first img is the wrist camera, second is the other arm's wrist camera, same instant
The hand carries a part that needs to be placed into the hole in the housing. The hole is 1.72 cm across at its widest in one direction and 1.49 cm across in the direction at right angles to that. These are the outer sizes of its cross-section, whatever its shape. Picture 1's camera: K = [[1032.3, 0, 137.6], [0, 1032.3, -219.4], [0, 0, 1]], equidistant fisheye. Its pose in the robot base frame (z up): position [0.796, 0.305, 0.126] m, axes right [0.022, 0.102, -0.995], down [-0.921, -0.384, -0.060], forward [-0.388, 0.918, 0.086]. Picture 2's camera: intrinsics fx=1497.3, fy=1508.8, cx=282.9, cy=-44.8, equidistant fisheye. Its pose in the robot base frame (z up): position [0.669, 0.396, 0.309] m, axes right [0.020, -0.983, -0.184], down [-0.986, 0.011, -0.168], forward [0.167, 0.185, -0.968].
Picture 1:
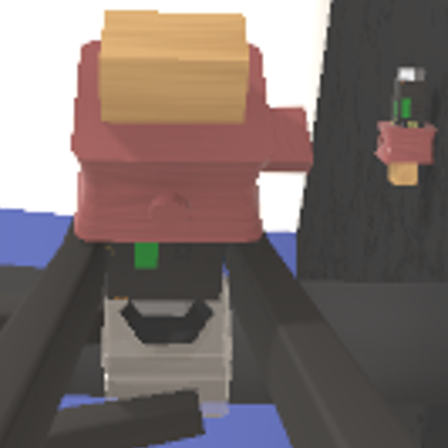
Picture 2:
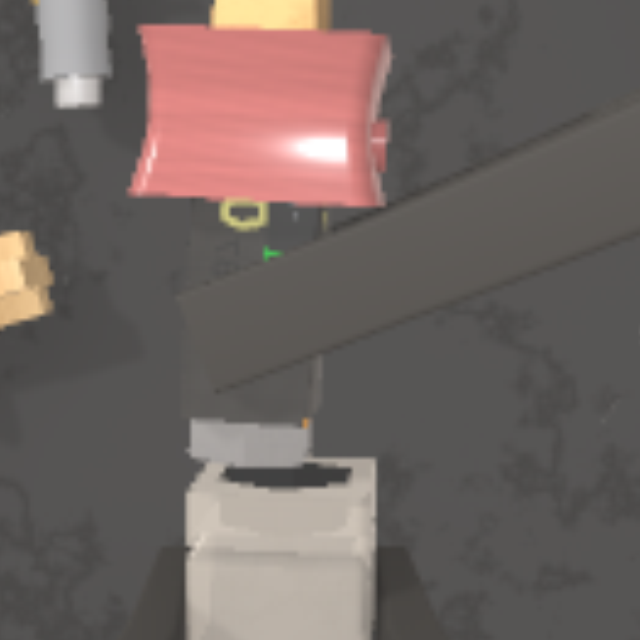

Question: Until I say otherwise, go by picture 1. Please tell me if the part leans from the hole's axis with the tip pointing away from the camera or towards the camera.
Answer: Away
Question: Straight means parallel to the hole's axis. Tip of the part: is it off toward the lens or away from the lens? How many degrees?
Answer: Away from the lens, 2°
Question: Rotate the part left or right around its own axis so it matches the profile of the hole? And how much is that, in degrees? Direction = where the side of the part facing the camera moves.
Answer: 0 degrees
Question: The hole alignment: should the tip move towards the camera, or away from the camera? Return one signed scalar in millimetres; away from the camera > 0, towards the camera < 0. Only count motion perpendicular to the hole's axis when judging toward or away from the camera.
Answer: -4.3
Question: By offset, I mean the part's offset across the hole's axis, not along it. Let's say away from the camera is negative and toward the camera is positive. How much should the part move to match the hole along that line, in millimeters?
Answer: +4.3 mm
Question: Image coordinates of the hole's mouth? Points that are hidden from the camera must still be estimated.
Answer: (167, 312)
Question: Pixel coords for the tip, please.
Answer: (162, 288)
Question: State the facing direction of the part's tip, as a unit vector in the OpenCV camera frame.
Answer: [-0.01, 0.91, 0.42]
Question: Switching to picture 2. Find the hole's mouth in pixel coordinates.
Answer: (286, 474)
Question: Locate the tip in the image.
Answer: (250, 456)
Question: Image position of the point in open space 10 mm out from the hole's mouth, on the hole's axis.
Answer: (287, 393)
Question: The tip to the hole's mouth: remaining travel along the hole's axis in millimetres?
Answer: 2.2 mm
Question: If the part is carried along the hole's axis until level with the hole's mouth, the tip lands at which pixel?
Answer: (250, 474)
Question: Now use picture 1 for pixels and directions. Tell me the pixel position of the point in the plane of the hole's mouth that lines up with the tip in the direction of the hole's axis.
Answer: (162, 295)
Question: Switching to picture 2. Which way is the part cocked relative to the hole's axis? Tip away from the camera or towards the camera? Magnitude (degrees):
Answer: Towards, 1 degree
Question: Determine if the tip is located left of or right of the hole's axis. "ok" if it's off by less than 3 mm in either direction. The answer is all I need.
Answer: Left
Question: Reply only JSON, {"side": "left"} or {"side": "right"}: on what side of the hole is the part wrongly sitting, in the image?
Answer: {"side": "left"}
